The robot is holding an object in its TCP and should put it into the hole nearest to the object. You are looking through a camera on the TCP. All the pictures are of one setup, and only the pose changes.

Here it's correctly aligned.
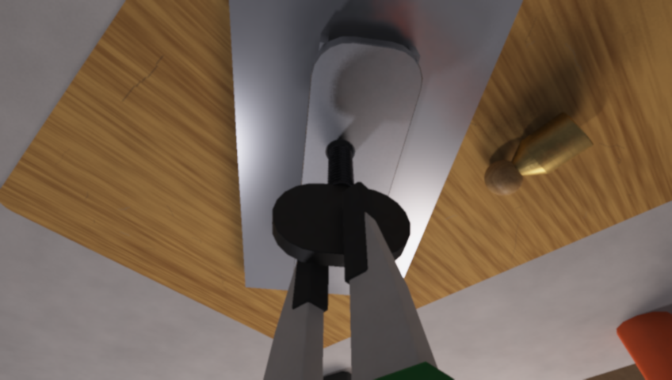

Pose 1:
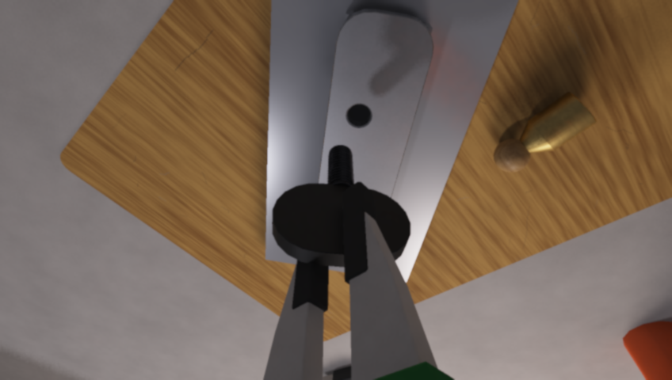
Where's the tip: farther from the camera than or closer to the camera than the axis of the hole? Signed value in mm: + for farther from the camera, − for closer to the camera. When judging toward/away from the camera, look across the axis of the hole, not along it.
5.4
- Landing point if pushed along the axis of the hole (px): (344, 125)
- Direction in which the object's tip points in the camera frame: [0.00, -0.64, 0.77]

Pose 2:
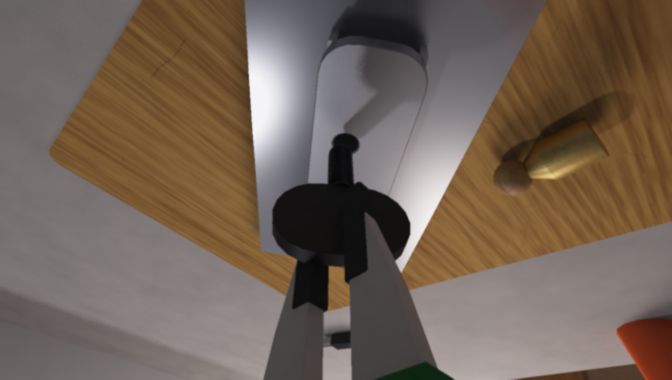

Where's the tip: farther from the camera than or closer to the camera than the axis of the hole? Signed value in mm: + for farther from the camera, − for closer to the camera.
-1.4
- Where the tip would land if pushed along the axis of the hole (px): (342, 141)
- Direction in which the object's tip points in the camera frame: [0.00, -0.64, 0.77]

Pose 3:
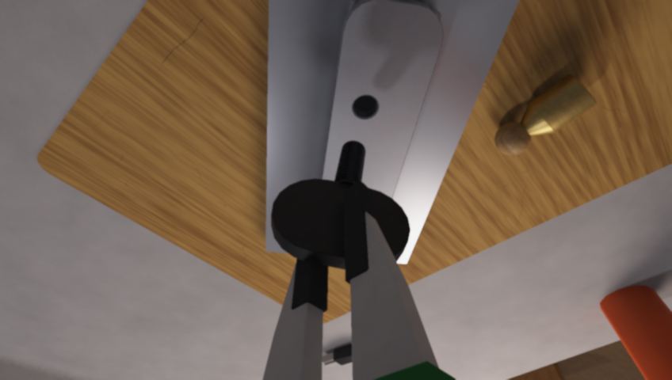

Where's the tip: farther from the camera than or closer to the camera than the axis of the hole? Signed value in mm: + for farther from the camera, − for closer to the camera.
4.8
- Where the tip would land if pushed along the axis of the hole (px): (351, 118)
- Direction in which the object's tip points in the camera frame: [0.15, -0.68, 0.72]

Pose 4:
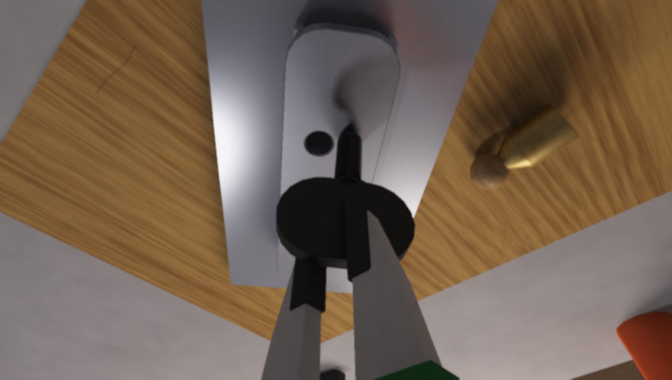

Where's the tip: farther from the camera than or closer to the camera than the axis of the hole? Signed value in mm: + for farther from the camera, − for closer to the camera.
-2.2
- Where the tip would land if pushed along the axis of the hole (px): (349, 139)
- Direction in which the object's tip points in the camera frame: [0.06, -0.76, 0.65]

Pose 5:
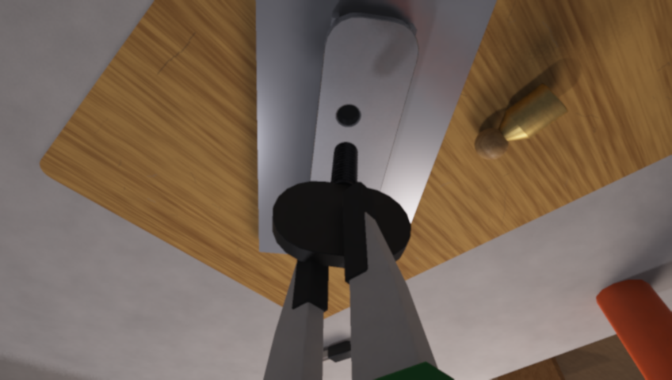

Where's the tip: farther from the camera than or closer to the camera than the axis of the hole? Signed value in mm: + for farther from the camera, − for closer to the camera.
-1.1
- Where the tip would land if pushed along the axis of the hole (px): (344, 113)
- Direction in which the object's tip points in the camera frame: [0.06, -0.67, 0.74]

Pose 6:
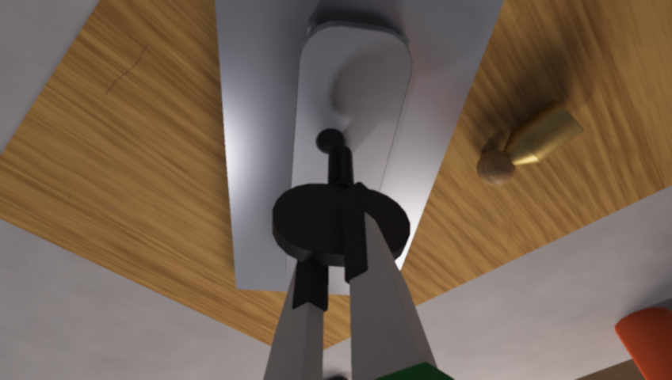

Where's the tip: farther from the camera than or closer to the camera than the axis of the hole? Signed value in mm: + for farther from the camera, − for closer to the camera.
5.0
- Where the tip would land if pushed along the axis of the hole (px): (340, 151)
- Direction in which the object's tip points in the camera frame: [0.00, -0.64, 0.77]

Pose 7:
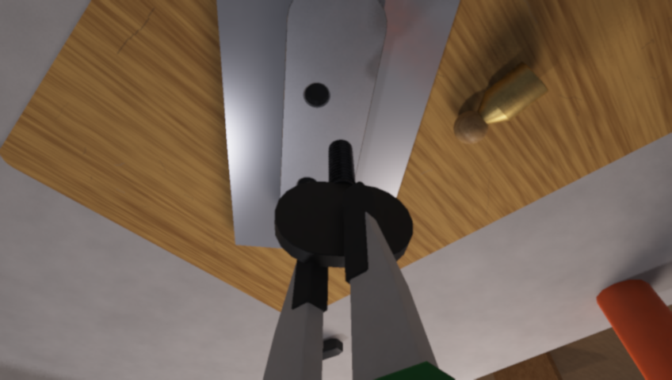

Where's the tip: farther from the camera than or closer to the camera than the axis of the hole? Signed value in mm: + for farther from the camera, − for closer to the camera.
8.9
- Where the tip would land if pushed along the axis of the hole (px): (339, 113)
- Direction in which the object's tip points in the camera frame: [-0.02, -0.69, 0.72]
